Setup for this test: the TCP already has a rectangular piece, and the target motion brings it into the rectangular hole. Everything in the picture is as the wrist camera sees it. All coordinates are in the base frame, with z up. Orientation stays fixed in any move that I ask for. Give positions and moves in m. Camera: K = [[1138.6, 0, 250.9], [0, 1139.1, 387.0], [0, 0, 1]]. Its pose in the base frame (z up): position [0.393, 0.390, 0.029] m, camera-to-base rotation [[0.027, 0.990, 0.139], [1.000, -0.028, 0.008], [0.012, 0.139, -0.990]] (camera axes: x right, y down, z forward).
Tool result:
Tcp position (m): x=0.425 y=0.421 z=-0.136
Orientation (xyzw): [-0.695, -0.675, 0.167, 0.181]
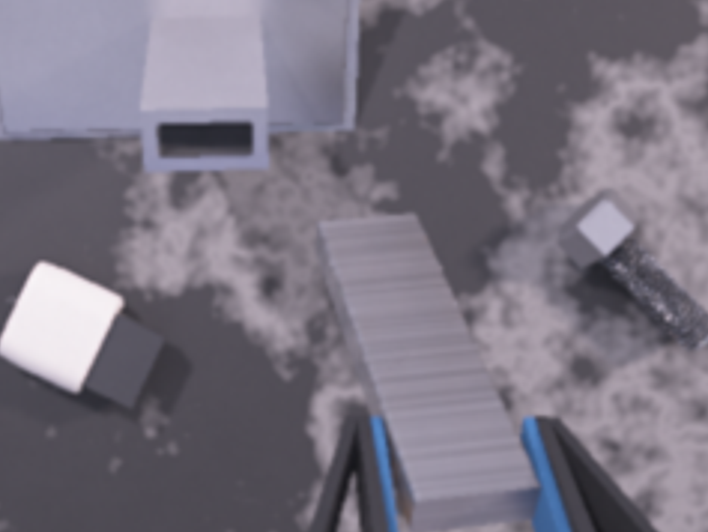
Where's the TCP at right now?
x=0.425 y=0.421 z=-0.136
